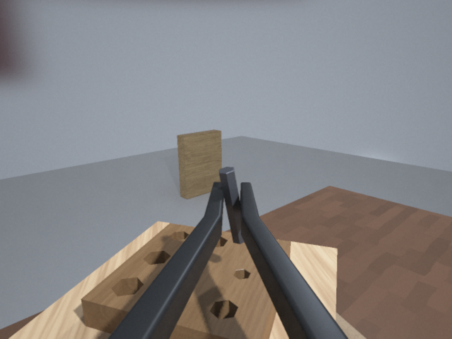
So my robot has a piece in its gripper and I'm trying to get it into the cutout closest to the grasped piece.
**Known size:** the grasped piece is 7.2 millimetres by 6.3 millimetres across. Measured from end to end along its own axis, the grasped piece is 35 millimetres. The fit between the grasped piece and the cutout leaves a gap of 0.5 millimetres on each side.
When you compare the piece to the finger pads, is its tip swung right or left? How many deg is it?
right, 11°
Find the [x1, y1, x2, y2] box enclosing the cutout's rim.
[233, 269, 250, 279]
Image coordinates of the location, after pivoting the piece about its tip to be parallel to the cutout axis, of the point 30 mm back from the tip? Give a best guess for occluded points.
(239, 177)
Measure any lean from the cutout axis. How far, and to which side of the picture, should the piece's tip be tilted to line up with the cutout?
9° to the left
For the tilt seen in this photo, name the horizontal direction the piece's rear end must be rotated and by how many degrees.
Right, 9°
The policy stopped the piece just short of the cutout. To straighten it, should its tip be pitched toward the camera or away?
Its tip should be pitched toward the camera.
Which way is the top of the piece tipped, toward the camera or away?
toward
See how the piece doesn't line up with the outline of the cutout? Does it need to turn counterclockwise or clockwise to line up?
clockwise
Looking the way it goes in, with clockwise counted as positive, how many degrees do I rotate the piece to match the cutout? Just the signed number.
+18
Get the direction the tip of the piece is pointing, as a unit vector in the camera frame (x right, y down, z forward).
[0.18, 0.91, 0.39]
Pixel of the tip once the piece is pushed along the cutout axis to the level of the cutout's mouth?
(240, 274)
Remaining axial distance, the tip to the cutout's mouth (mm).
18.1 mm
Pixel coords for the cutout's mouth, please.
(241, 274)
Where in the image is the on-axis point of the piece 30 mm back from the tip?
(228, 181)
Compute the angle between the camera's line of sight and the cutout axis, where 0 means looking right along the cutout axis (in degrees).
55°
